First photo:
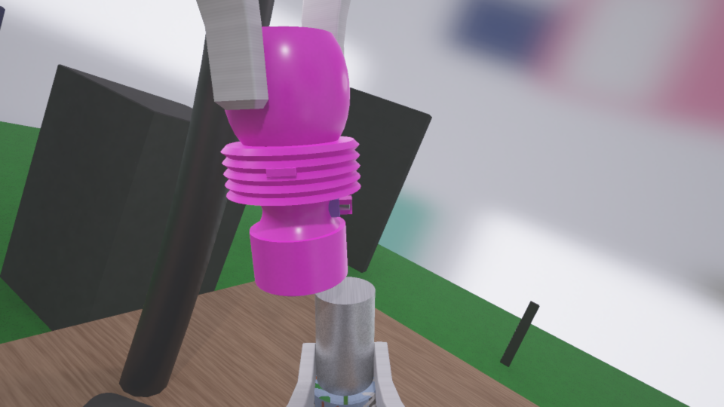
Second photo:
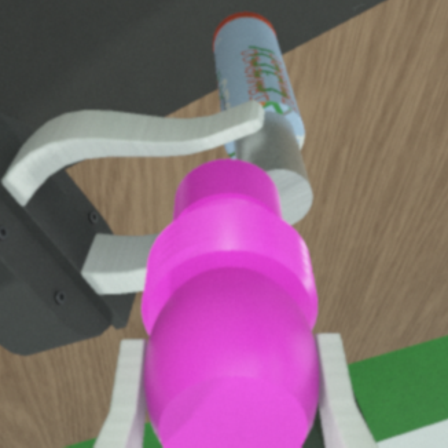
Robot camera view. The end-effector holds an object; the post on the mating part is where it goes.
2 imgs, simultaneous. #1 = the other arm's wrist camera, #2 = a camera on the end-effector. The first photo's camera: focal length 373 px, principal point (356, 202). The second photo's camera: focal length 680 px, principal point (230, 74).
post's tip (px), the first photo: (345, 289)
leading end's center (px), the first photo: (302, 274)
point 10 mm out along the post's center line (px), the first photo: (344, 262)
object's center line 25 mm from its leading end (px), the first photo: (295, 196)
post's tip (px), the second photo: (276, 199)
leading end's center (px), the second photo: (227, 203)
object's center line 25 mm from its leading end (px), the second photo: (228, 265)
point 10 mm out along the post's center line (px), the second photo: (281, 221)
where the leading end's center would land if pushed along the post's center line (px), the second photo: (225, 181)
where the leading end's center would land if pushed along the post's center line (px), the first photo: (303, 303)
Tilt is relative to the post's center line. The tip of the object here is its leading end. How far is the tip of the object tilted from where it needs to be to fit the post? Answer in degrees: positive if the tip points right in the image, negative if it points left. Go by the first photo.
+3°
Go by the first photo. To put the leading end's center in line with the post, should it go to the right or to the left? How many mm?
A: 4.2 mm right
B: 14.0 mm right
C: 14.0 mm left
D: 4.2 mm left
B
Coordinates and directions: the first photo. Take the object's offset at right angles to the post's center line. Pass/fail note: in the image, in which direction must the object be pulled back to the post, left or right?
Right
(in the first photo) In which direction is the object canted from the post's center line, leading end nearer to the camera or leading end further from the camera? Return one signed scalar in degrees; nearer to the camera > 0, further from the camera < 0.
-1
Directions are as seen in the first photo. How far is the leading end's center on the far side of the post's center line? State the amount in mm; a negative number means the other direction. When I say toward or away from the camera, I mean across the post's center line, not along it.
-9.1
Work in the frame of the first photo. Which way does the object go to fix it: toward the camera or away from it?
Away from the camera, 9.1 mm.
